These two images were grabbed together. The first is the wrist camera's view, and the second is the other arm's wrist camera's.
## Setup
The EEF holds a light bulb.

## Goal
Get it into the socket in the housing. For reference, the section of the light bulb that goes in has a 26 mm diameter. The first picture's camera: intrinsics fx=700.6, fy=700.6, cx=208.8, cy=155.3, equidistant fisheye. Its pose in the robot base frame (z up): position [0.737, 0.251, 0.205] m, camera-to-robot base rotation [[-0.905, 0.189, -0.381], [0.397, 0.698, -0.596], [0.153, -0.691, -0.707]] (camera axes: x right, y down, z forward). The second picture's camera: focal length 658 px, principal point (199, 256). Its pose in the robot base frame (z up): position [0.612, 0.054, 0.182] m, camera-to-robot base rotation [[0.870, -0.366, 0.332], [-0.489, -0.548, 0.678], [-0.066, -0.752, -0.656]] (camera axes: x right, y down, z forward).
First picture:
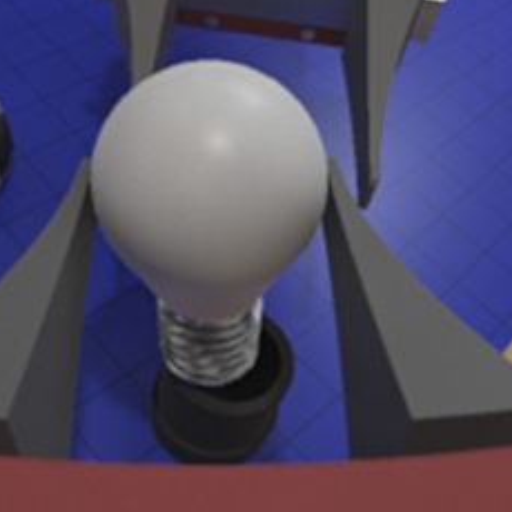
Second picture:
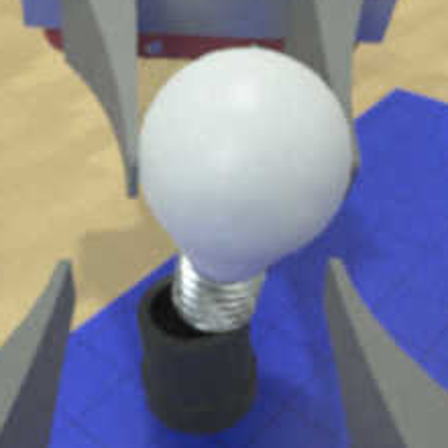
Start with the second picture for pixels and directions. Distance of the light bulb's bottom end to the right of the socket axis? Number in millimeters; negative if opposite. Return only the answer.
7
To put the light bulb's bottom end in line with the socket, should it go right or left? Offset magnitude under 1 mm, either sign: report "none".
Left
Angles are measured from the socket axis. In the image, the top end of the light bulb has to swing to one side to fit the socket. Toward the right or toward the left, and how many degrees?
Toward the left, 9°
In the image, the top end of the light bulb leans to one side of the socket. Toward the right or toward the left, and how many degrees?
Toward the right, 9°
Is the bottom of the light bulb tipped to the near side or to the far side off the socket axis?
Far side
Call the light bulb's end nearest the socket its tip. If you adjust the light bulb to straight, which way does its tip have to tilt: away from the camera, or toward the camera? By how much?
Toward the camera, 10 degrees
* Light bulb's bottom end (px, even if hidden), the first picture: (209, 349)
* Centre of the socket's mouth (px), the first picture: (232, 357)
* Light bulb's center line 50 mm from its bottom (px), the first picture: (209, 203)
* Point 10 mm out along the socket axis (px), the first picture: (239, 339)
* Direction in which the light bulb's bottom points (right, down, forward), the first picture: [0.00, 0.82, 0.58]
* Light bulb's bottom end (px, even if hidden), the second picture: (214, 298)
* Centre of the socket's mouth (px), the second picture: (192, 306)
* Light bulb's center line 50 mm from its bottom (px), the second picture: (239, 178)
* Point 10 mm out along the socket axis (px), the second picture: (190, 282)
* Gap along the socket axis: 3 mm
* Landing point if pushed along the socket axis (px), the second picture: (215, 305)
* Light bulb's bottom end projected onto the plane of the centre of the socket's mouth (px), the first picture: (207, 354)
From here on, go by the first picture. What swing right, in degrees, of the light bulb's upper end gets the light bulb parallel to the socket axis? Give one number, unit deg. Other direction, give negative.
11
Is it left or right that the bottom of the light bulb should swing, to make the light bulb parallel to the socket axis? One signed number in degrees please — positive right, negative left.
-11
